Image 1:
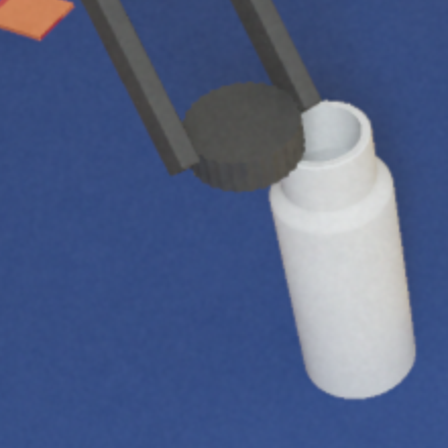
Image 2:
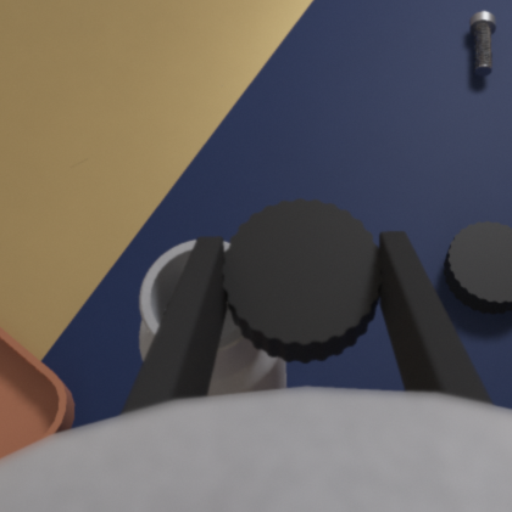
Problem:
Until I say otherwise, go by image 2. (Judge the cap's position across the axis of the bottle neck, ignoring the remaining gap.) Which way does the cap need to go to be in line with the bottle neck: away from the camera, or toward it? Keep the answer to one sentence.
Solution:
It needs to go away from the camera.
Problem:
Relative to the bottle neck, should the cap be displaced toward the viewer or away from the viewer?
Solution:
Away from the viewer
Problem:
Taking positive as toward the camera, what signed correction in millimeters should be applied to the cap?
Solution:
-4.9 mm
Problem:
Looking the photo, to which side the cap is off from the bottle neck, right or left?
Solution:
Right
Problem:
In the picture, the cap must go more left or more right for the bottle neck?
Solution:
More left
